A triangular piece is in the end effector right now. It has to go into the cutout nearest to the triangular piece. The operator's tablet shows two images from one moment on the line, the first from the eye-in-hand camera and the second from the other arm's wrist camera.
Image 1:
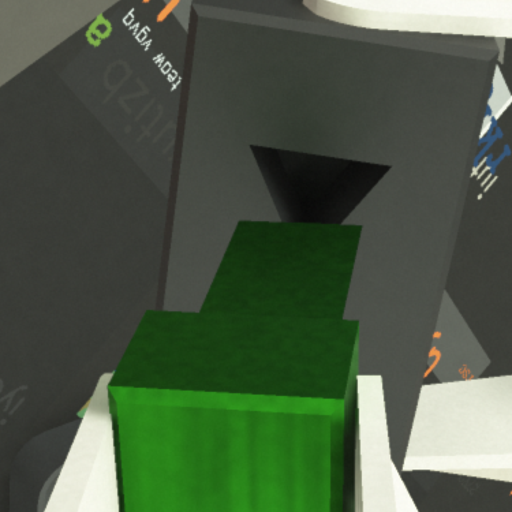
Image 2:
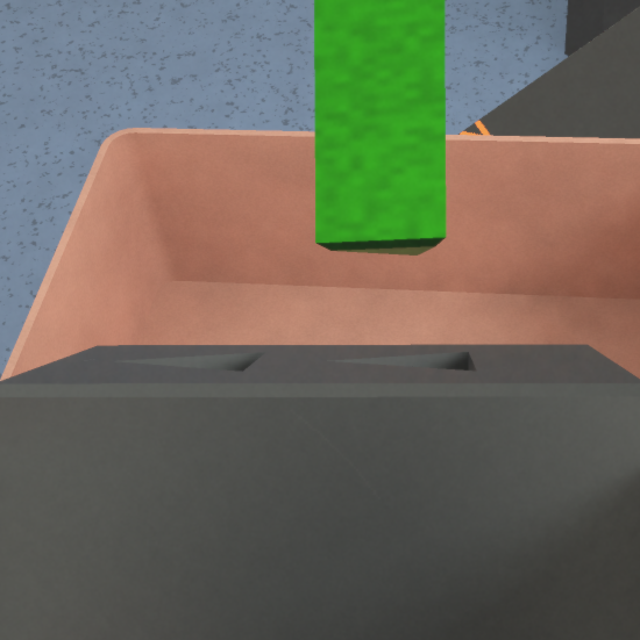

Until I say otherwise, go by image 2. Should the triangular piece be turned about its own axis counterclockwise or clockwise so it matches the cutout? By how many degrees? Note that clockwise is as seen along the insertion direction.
Clockwise, 9°
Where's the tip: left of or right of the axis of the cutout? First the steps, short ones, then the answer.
Tip at [394, 251], cutout at [423, 360]
Gap along the axis ≈ 11.9 mm
Pushed straight in, it lands at [395, 359]
Its miss has a component of 28.6 px left
Scale that way ≈ 9.16 px/mm
Offset = 28.6 / 9.16 = 3.1 mm
=> Left
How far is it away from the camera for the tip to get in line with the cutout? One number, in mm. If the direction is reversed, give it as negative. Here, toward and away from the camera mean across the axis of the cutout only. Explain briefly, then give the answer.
Image 2: tip at [394, 251], cutout at [423, 360]
Image 1: tip at [301, 253], cutout at [314, 194]
Let g be the gap along the axis, d the offset away from image 2's camera, and s the offset to the right in image 2
s ≈ -3.1 mm
In image 2 it looks 11.9 mm out along the axis: 0.99 g + 0.11 d = 11.9
In image 1 it looks -1.3 mm across the axis (right is positive): -0.99 d + 0.13 s = -1.3
Solving: g = 11.9 mm, d = 0.9 mm
=> -0.9
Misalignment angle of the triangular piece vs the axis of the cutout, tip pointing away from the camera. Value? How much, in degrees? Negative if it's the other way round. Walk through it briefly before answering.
If it were straight, the triangular piece would be seen about 89° from end-on
It's seen about 95° from end-on
Its tail end leans 95 - 89 = 6° away from the camera, so its tip points toward the camera
=> -6
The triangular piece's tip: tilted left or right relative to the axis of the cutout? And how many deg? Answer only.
0°
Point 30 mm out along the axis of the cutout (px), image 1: [310, 296]
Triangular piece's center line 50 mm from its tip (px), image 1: [232, 476]
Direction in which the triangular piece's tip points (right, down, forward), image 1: [0.15, -0.46, 0.87]
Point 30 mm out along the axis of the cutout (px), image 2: [423, 79]
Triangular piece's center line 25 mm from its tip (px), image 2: [393, 20]
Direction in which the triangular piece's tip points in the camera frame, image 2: [0.01, 1.00, 0.00]
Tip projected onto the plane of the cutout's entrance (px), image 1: [303, 215]
